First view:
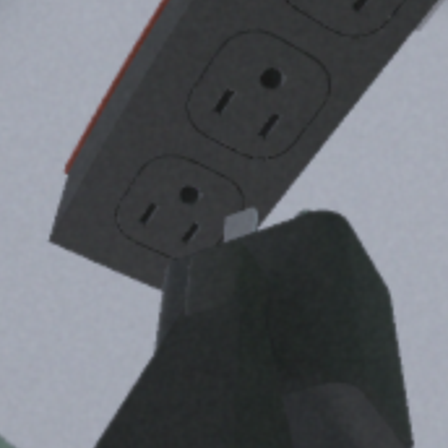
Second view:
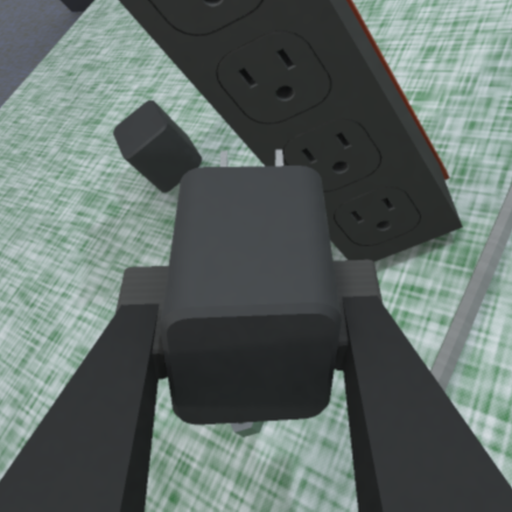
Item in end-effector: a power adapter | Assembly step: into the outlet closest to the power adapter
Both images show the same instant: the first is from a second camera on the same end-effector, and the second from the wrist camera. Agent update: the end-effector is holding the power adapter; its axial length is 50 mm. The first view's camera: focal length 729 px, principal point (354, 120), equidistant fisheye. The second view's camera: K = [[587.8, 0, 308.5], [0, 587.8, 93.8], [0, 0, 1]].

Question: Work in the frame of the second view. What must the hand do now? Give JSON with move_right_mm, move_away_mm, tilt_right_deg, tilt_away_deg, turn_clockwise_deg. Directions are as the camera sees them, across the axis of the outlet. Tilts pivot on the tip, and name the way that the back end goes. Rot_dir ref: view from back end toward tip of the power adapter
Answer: {"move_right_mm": 8.2, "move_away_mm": 1.7, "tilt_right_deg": 2, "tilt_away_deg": 5, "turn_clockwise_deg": -31}
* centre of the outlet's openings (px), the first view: (258, 97)
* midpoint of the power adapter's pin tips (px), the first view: (279, 226)
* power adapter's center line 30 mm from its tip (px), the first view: (280, 347)
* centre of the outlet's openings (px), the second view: (275, 80)
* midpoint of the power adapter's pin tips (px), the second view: (251, 175)
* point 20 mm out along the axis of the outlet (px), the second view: (280, 127)
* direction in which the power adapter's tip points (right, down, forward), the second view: [-0.08, -0.57, 0.82]
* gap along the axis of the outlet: 38 mm
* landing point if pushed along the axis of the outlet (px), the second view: (246, 78)
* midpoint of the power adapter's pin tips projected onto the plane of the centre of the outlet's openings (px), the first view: (269, 126)
